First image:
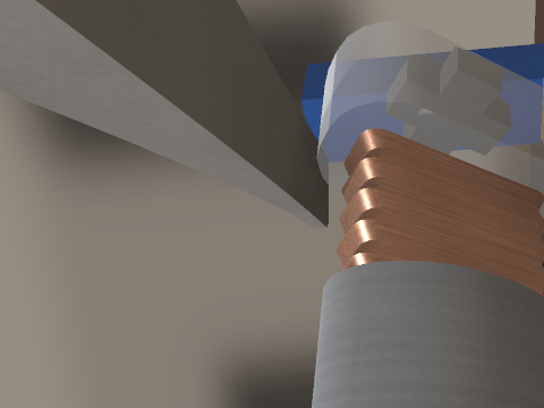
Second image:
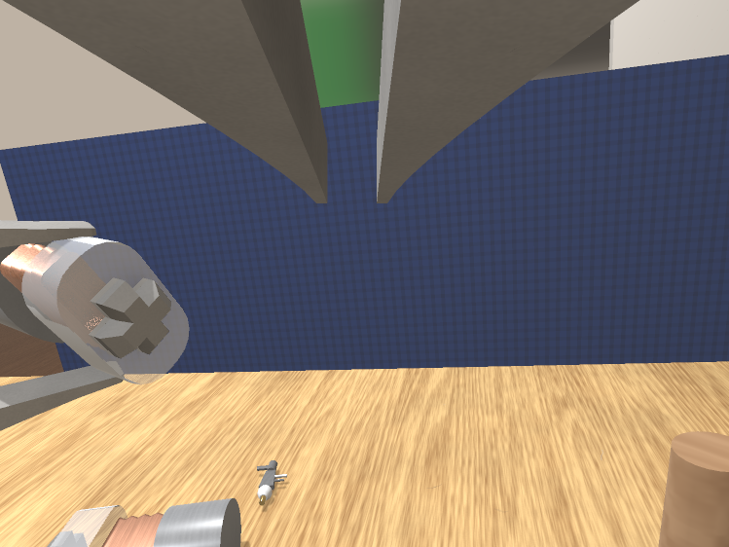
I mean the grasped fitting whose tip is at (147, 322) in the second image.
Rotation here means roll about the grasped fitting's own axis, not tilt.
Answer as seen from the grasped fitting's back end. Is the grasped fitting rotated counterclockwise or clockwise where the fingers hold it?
clockwise

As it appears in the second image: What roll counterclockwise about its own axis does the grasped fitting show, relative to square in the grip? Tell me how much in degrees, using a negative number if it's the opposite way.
30.4

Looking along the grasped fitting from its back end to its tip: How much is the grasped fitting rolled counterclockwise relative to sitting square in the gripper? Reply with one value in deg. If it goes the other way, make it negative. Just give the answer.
-30.4

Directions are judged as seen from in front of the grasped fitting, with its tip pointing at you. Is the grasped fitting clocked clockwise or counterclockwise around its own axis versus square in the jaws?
counterclockwise
